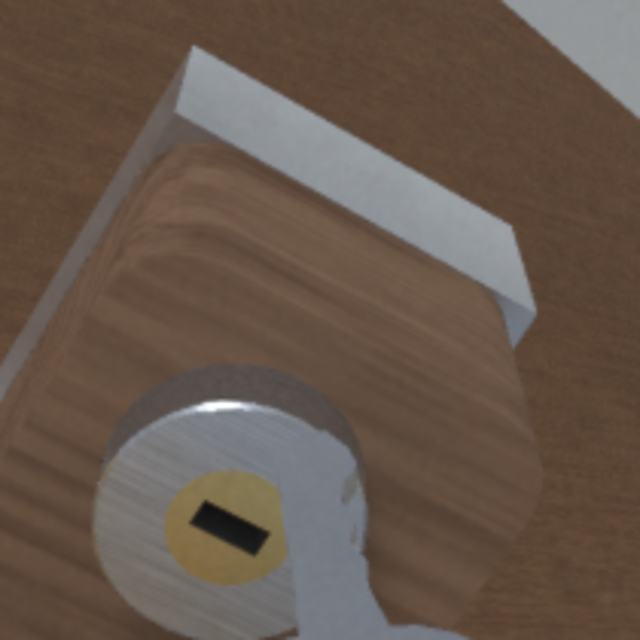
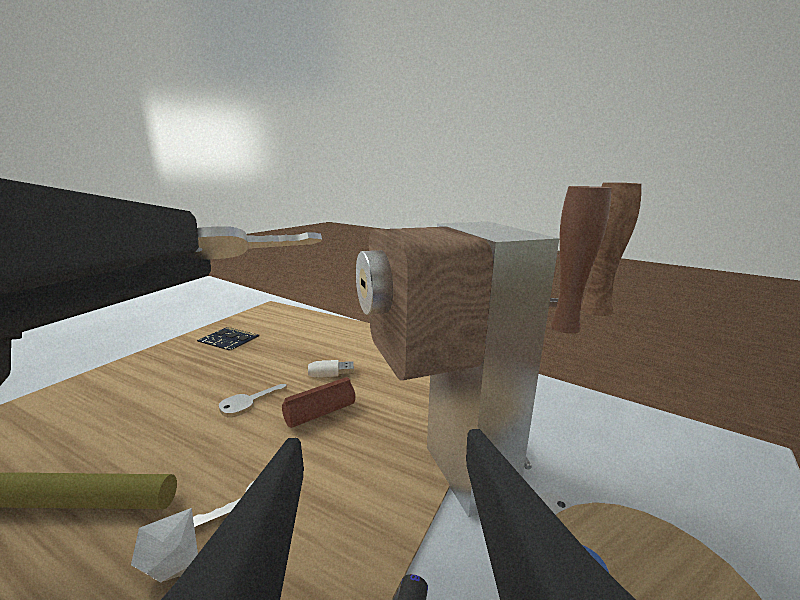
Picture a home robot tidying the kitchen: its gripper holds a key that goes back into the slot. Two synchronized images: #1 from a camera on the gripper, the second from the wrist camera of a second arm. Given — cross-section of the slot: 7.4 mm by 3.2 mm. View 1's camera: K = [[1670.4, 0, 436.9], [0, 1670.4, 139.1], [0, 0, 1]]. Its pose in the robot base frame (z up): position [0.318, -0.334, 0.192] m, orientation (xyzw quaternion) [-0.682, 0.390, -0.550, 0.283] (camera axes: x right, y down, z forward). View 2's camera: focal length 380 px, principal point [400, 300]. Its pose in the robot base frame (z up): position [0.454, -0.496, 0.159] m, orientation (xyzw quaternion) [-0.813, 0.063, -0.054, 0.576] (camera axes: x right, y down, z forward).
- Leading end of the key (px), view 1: [313, 443]
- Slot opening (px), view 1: [230, 528]
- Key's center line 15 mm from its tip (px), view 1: [332, 547]
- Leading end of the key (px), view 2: [320, 237]
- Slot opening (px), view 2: [363, 283]
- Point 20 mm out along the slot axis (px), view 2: [314, 287]
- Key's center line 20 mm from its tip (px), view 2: [267, 240]
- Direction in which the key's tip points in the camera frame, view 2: [0.90, -0.13, 0.43]
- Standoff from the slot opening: 0.0161 m
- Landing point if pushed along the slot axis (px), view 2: [361, 235]
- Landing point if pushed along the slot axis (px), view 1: [314, 359]
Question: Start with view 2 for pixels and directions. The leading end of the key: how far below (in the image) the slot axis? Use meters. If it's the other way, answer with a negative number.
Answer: -0.0195
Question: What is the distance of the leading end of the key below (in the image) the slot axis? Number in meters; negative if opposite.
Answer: -0.0195
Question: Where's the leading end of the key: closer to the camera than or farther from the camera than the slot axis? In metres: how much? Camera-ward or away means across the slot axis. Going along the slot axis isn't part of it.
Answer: 0.0025 m closer
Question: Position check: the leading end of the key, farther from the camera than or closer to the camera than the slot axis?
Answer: Closer
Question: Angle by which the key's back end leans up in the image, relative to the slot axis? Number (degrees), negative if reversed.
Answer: -1.1
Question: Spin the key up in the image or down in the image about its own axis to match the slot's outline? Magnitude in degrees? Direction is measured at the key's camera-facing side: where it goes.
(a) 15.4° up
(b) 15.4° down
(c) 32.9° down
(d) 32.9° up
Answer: c
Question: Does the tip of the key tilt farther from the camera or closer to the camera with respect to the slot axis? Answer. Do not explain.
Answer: Farther
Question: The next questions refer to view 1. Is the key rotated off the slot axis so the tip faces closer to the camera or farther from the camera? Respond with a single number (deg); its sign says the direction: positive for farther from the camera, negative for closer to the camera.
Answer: -2.6
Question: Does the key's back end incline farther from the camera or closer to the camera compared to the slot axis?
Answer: Farther
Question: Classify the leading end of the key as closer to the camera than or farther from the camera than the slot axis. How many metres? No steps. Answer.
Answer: 0.0183 m closer
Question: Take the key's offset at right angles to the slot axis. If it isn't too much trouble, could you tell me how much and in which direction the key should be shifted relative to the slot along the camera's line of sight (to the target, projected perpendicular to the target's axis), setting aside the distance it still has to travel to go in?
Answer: 18.3 mm away from the camera
